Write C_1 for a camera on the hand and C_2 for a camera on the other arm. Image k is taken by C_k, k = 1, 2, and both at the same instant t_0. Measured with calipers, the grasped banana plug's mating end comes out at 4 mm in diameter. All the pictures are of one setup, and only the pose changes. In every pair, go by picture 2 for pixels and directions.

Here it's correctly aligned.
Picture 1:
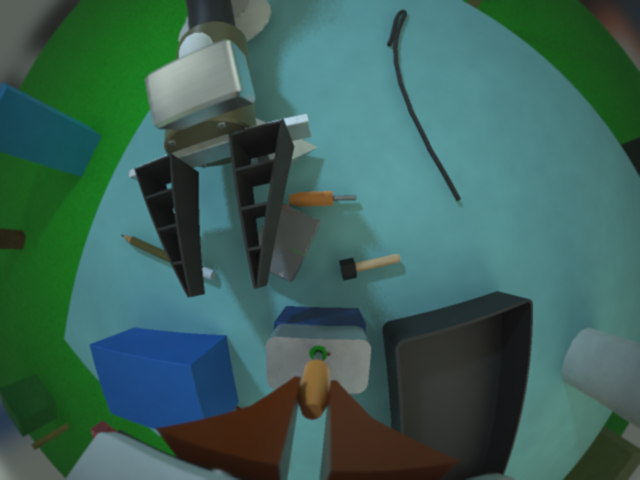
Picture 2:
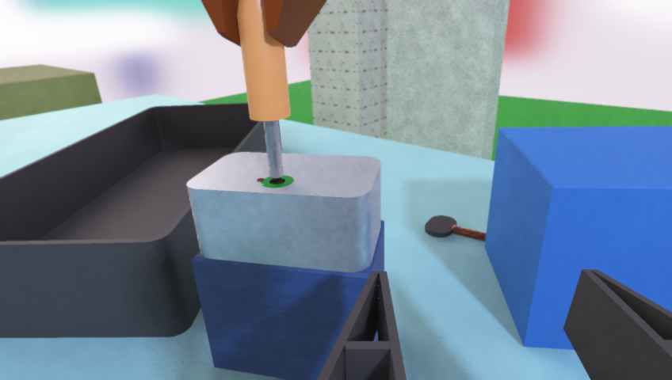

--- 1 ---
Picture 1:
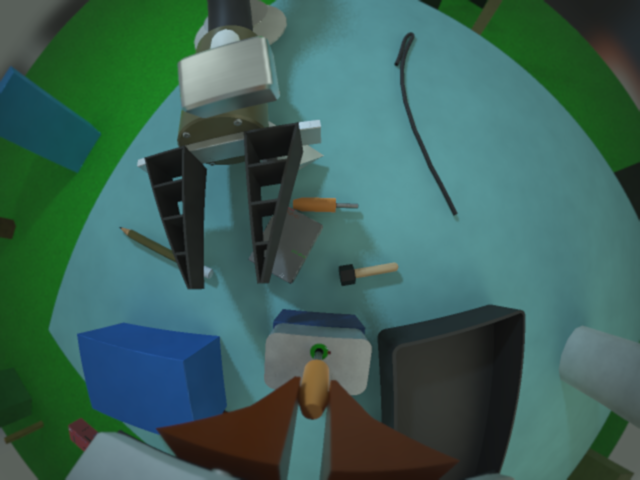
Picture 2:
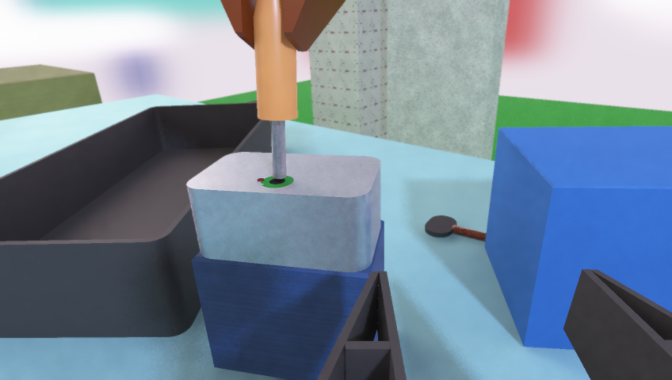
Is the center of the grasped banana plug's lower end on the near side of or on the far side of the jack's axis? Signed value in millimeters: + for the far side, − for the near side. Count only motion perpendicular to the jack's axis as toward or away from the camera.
1.2

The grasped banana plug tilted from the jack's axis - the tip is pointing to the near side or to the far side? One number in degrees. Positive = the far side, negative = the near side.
-3
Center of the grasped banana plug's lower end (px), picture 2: (279, 178)
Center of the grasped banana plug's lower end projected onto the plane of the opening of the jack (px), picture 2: (279, 179)
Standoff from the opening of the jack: 0.3 mm

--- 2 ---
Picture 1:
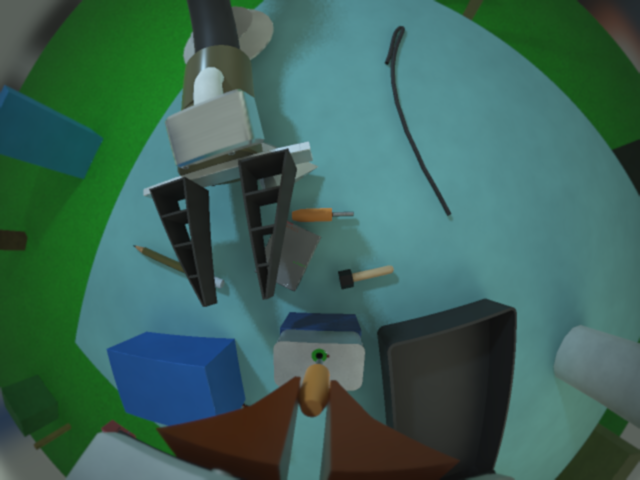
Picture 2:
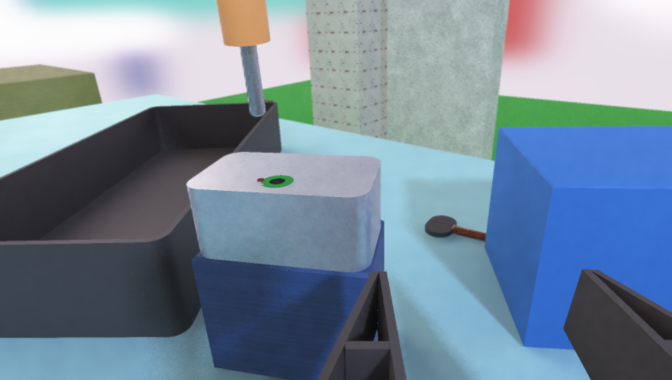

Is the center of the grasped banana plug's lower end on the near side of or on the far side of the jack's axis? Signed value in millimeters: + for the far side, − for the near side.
-4.9

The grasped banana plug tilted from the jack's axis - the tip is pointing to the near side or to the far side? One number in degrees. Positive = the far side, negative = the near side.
6
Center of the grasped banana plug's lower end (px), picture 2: (258, 114)
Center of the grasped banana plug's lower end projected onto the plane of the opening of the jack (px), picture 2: (267, 189)
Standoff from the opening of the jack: 20.9 mm

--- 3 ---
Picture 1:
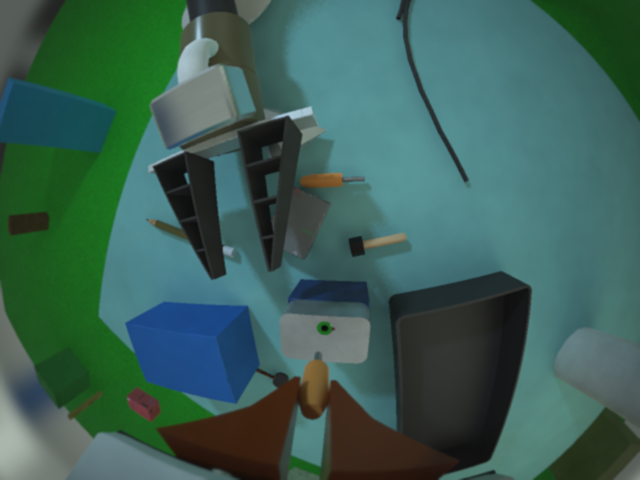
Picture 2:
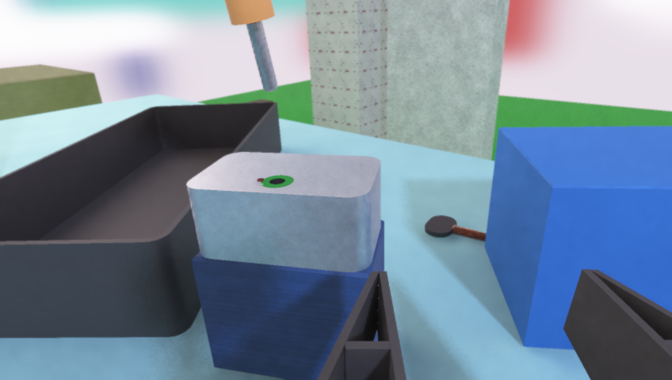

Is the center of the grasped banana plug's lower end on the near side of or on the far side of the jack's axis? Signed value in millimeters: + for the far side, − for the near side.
1.7

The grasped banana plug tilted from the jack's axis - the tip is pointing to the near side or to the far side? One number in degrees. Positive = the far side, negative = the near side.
7
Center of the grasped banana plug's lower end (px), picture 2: (271, 89)
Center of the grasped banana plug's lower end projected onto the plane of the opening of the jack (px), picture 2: (280, 178)
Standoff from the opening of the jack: 25.9 mm

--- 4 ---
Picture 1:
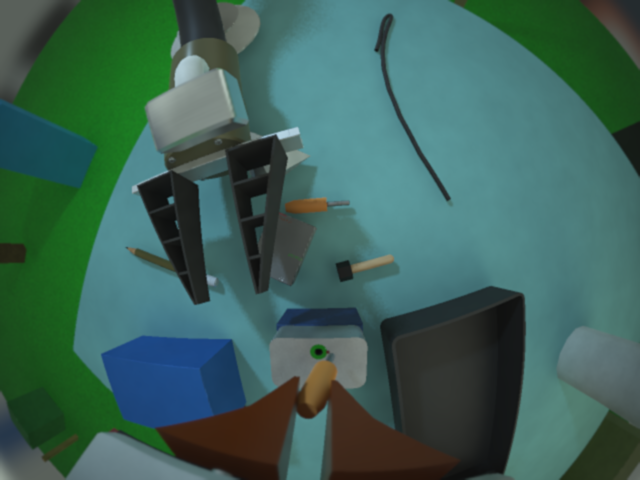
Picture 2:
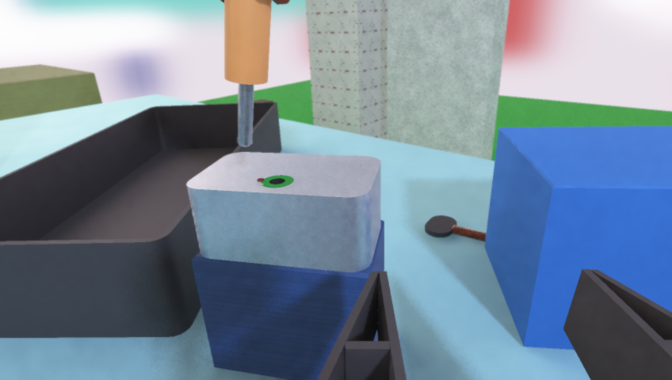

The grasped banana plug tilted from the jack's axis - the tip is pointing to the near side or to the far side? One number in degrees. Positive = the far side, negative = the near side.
5
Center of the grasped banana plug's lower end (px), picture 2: (244, 144)
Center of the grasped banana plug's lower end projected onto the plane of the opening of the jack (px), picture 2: (250, 183)
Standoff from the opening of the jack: 11.7 mm

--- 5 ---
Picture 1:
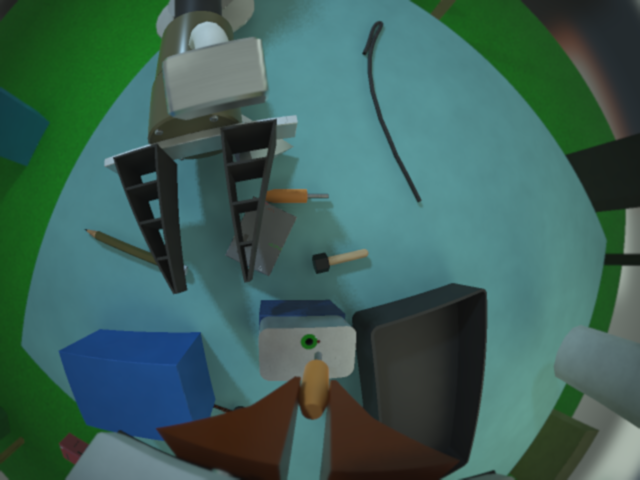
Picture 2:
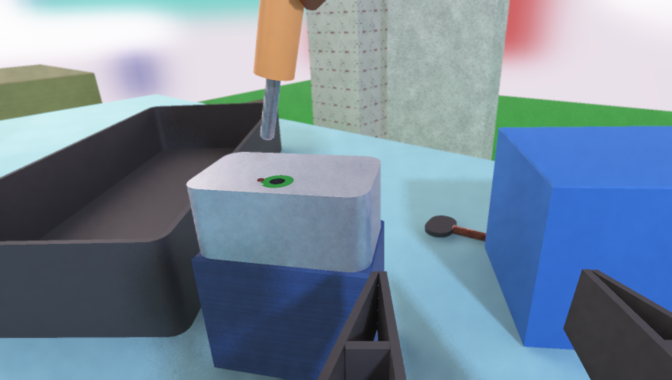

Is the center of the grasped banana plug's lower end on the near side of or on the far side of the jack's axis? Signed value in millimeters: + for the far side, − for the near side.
3.5

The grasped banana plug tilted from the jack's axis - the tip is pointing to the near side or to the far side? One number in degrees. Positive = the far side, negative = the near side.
6
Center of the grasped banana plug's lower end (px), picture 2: (266, 138)
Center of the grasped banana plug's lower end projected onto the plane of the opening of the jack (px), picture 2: (271, 177)
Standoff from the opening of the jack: 12.1 mm
